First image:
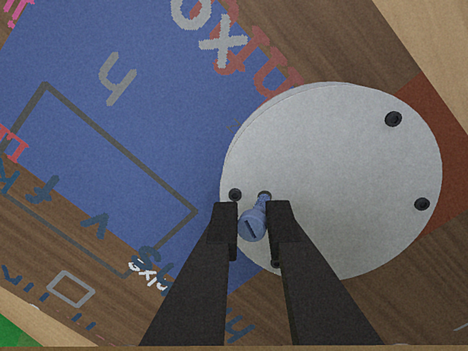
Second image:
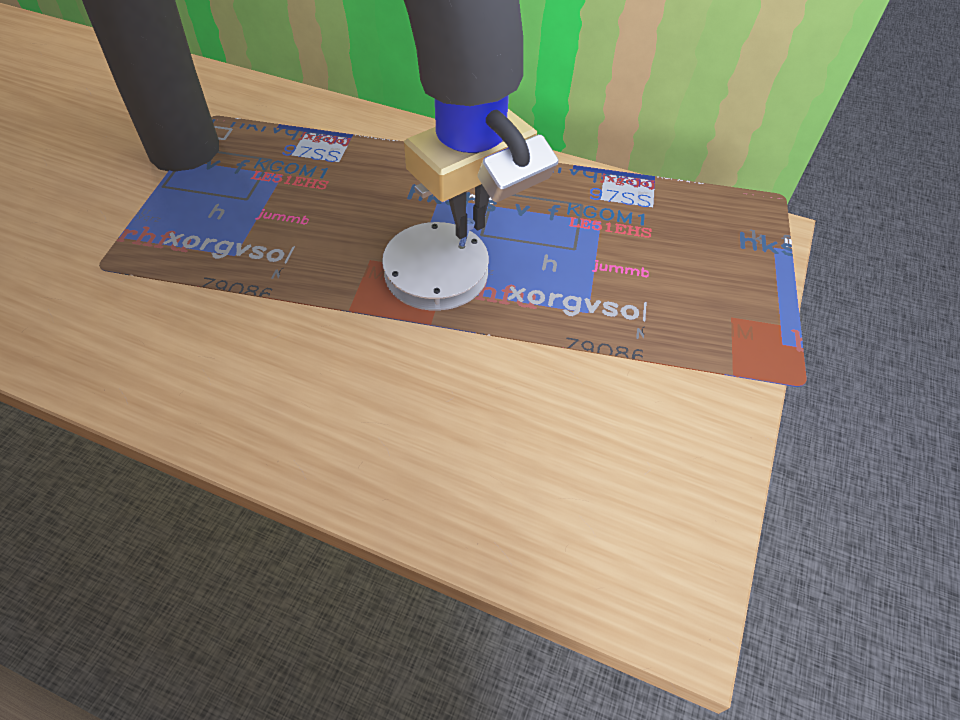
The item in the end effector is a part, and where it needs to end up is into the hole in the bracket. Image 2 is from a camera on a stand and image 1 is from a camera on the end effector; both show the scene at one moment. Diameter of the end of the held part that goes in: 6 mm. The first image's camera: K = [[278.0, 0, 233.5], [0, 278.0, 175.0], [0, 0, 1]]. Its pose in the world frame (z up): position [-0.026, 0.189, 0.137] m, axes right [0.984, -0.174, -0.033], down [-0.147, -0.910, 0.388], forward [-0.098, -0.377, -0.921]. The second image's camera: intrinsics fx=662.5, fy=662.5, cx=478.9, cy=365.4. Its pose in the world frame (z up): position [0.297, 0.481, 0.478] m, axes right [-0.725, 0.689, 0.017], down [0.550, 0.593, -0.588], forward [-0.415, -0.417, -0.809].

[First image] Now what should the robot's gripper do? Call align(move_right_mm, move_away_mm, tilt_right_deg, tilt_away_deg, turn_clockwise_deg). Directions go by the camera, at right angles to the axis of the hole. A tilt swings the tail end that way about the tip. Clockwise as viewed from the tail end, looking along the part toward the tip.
align(0.2, 0.0, 13, 7, 0)
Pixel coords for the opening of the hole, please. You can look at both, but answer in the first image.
[264, 197]
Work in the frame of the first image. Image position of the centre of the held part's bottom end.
[264, 199]
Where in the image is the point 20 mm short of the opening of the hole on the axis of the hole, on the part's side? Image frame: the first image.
[267, 219]
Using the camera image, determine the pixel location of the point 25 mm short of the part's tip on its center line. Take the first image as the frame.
[252, 224]
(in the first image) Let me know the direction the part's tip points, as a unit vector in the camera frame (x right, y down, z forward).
[0.28, -0.31, 0.91]
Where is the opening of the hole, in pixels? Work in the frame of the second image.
[461, 246]
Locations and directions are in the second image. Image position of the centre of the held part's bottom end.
[461, 244]
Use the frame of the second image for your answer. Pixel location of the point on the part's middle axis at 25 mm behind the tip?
[468, 224]
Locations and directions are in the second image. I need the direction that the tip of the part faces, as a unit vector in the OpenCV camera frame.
[-0.26, 0.63, 0.73]
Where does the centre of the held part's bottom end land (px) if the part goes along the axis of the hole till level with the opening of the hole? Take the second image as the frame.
[461, 246]
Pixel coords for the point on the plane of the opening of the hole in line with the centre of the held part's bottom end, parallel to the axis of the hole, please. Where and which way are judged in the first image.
[264, 197]
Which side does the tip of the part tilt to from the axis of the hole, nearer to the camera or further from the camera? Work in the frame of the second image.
Nearer
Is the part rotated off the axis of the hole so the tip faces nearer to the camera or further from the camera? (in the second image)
Nearer
